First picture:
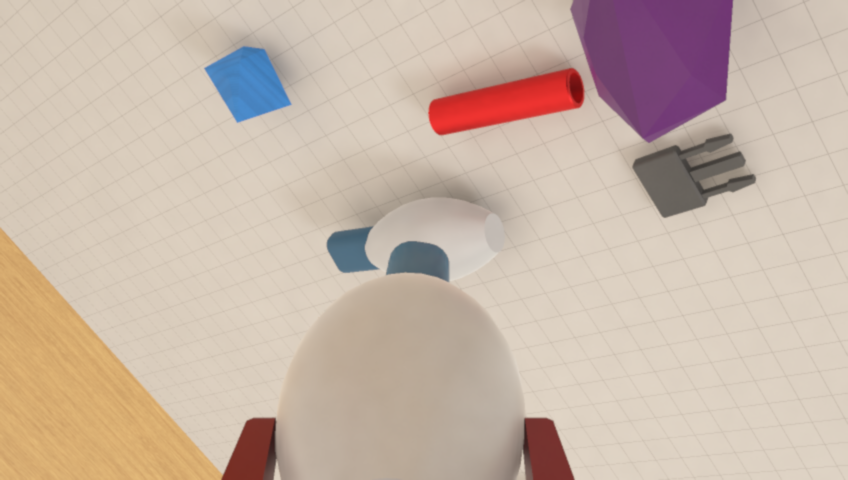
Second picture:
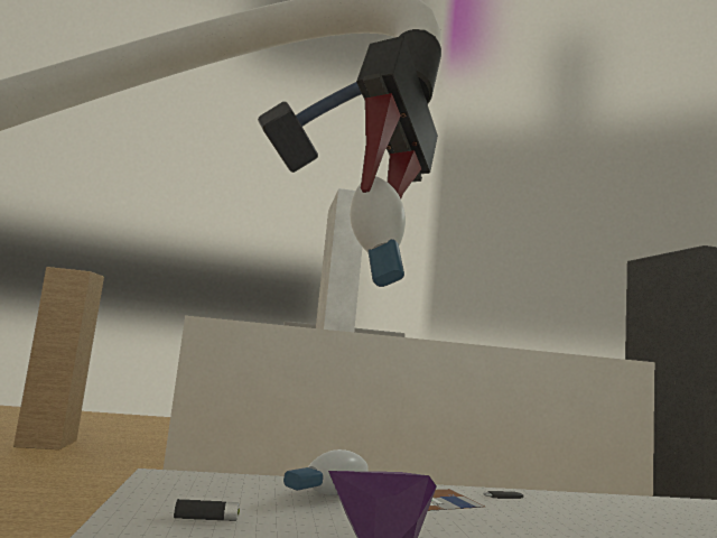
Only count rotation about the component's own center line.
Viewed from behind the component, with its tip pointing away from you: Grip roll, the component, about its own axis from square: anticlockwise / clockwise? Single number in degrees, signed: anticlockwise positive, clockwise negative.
-8

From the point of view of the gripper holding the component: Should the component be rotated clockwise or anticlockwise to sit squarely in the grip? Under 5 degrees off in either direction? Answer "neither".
Anticlockwise

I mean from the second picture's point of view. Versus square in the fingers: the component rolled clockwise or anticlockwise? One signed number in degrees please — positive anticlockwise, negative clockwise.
8
